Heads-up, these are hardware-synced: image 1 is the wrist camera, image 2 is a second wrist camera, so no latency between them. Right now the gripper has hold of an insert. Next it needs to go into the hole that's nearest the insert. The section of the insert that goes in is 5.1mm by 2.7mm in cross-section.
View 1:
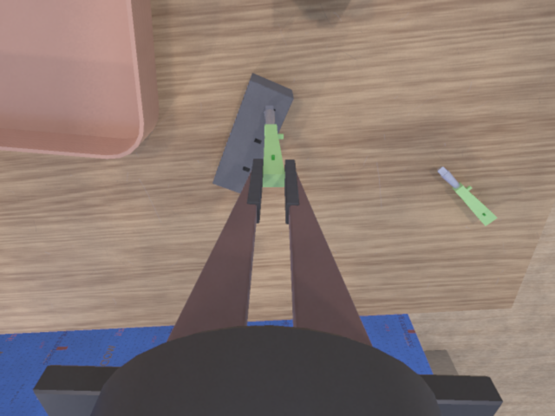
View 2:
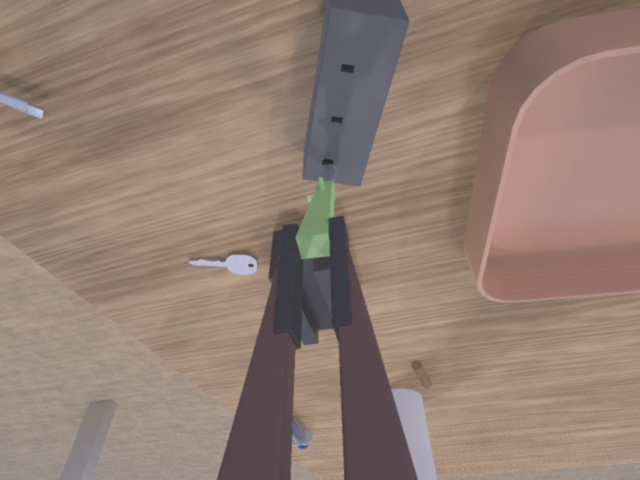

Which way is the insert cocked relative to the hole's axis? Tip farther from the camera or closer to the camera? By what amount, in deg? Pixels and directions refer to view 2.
Farther, 15°
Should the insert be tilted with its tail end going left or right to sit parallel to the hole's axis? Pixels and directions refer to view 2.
Right
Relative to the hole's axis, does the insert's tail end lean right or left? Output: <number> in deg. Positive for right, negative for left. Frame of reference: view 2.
-5
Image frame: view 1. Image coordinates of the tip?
(269,107)
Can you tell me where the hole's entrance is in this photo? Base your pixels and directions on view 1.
(270,110)
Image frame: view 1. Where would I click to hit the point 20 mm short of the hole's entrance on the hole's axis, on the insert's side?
(270,120)
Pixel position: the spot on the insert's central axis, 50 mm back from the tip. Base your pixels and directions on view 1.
(272,157)
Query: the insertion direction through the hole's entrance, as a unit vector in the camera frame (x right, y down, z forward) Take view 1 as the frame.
[0.00, -0.51, 0.86]
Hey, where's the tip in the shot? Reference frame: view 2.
(330,166)
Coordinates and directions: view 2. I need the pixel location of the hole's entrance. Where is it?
(327,162)
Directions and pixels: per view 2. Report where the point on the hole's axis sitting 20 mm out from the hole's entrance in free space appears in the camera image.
(328,189)
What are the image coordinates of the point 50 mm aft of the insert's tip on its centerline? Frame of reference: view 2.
(320,218)
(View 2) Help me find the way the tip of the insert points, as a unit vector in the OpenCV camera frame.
[0.11, -0.52, 0.85]
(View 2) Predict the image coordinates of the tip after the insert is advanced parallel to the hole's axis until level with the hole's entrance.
(330,165)
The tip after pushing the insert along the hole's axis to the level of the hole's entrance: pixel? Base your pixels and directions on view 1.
(269,106)
